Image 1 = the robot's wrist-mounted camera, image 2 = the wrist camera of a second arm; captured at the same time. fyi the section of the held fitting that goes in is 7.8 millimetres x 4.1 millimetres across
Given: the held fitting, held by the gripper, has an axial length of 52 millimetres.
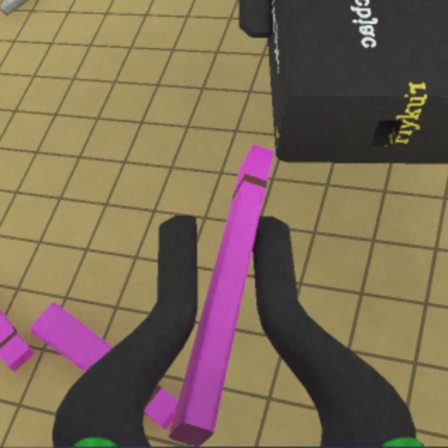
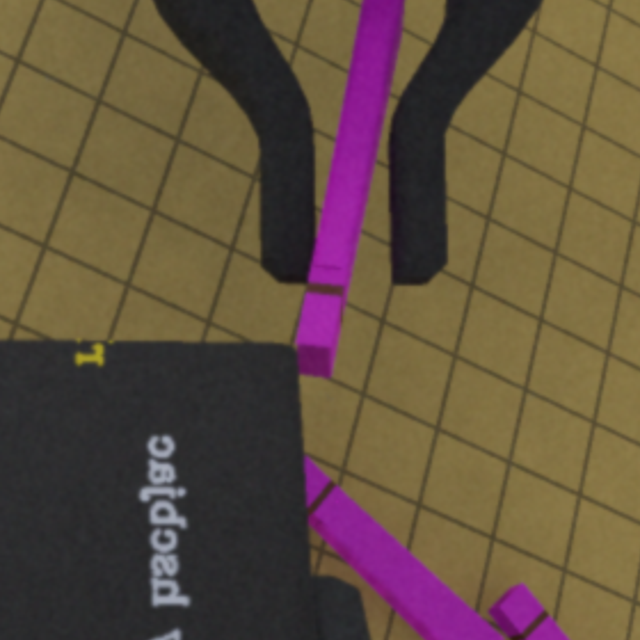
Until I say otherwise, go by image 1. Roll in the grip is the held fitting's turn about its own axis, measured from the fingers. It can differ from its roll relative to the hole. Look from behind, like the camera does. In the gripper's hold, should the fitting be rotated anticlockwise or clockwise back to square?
It should be rotated anticlockwise by 12 degrees.

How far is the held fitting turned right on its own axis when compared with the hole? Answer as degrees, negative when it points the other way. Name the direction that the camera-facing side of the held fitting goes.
12

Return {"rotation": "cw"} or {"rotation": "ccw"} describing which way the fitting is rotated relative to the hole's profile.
{"rotation": "cw"}

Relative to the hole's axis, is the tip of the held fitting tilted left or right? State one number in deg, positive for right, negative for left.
13

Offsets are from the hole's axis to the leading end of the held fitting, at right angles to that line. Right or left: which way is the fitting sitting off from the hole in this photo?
left

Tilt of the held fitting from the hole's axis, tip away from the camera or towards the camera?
Away

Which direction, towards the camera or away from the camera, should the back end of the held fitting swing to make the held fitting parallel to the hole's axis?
Away
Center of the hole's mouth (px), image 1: (386, 133)
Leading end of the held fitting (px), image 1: (257, 158)
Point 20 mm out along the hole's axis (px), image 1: (401, 228)
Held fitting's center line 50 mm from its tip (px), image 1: (193, 424)
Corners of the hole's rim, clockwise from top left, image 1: (379, 120), (403, 120), (393, 146), (369, 146)
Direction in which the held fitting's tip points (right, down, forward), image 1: [0.23, -0.83, 0.51]
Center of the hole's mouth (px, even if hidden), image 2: (112, 385)
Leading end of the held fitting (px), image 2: (313, 361)
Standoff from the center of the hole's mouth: 4.3 mm
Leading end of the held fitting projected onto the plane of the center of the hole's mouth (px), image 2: (316, 395)
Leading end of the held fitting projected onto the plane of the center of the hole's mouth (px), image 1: (256, 139)
